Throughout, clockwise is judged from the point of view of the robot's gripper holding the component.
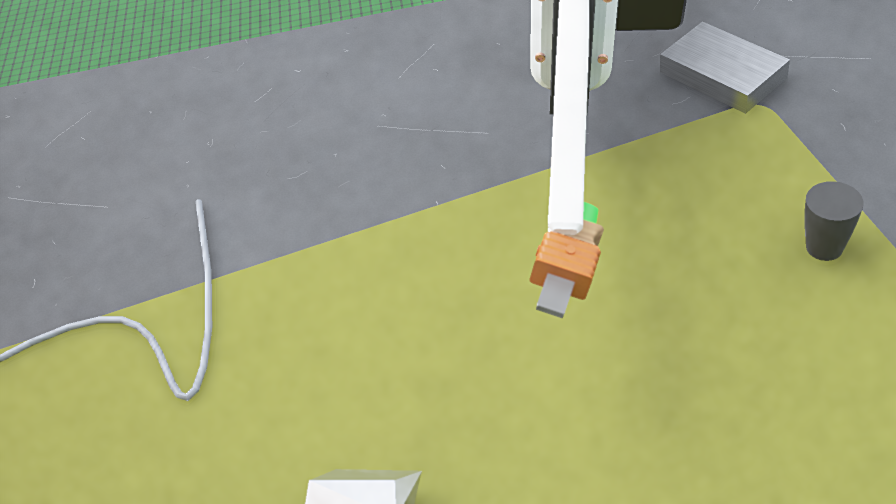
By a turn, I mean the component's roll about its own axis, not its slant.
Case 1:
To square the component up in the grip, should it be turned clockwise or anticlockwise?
Clockwise
